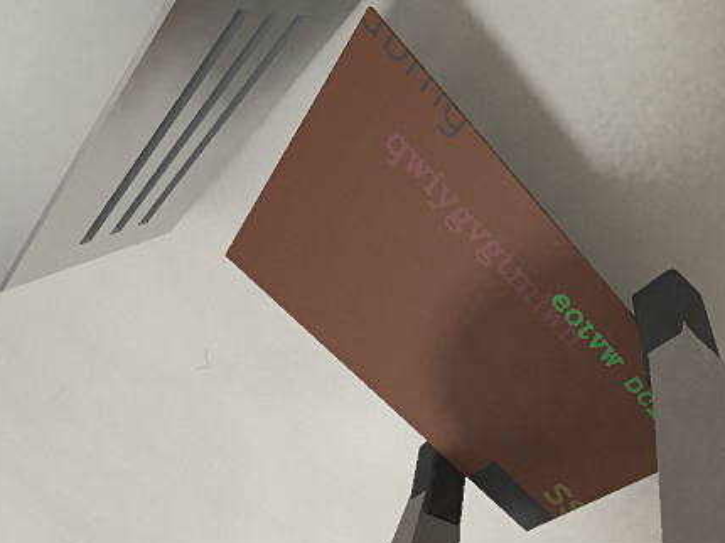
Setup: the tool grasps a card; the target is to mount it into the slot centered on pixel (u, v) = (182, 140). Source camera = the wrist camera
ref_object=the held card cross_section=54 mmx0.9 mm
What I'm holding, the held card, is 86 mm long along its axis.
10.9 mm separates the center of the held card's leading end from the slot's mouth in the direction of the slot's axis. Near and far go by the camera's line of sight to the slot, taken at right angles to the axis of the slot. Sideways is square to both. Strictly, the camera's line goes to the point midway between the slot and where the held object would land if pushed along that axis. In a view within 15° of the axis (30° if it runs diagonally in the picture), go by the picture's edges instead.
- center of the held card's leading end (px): (284, 152)
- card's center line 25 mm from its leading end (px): (398, 268)
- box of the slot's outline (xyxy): [108, 12, 281, 235]
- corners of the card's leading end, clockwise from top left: (362, 14), (366, 14), (230, 248), (226, 250)
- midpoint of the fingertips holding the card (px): (536, 384)
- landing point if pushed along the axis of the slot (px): (233, 89)
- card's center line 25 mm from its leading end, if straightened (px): (386, 279)

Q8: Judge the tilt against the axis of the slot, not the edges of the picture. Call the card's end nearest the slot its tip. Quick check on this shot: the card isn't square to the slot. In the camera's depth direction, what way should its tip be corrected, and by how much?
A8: Toward the camera, 5°

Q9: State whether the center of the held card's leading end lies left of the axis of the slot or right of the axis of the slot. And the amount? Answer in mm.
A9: 11.5 mm right

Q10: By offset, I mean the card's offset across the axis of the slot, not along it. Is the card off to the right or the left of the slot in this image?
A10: The right

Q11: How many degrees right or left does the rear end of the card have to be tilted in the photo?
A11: 6° left.

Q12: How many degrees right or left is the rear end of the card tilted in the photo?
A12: 6° right.

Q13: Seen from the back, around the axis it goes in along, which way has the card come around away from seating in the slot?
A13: Counterclockwise

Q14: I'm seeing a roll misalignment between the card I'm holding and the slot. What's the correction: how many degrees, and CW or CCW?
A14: 3° CW

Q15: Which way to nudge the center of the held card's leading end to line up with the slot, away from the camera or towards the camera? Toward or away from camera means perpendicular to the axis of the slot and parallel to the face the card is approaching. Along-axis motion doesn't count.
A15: away
